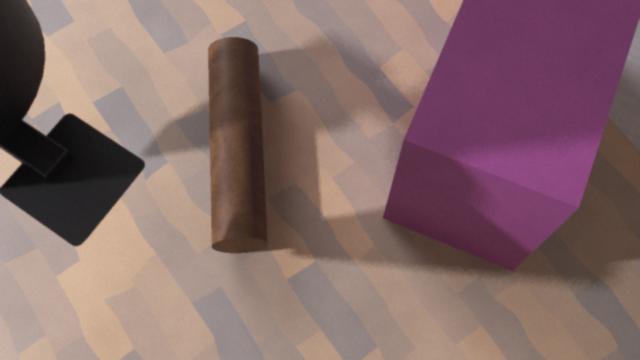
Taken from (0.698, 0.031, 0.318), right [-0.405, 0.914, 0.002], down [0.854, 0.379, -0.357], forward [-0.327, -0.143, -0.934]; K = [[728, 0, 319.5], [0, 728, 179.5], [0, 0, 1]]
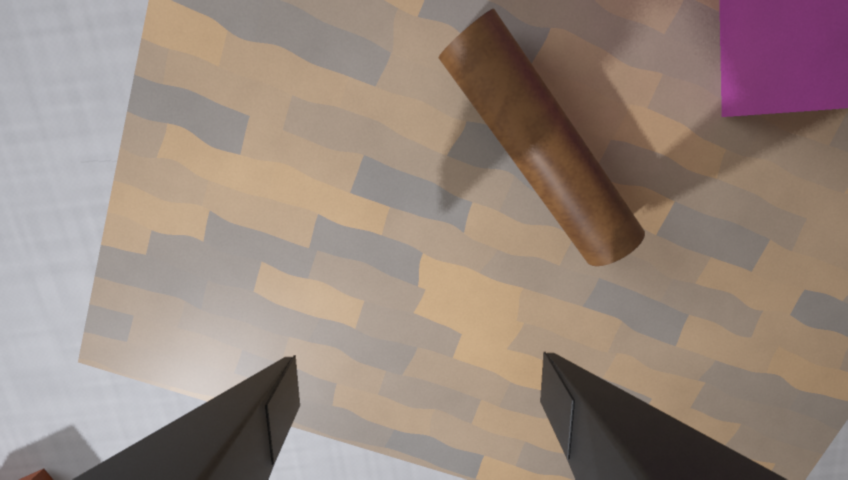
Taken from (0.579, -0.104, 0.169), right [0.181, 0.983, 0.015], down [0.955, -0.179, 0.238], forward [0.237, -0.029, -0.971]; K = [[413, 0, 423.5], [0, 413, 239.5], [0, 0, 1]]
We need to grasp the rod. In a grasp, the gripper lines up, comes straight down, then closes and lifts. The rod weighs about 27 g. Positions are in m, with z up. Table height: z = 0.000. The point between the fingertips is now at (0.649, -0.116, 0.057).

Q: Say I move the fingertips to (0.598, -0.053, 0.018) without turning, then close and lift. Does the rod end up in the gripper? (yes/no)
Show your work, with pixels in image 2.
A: Open fingertips: (463, 166) and (666, 164)
Their height above the table: 0.018 m
Way in: clear.
The fingers overlap it by 0.007 m from their tips.
They meet a corner or a slope.
That's too steep for friction to hold.
Answer: no
